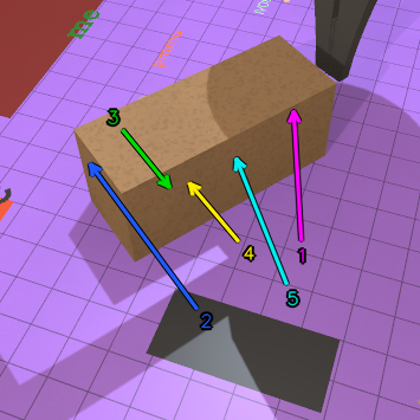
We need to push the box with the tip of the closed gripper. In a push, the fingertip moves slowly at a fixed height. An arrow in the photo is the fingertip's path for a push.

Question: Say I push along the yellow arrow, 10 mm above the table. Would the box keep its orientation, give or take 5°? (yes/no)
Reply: no
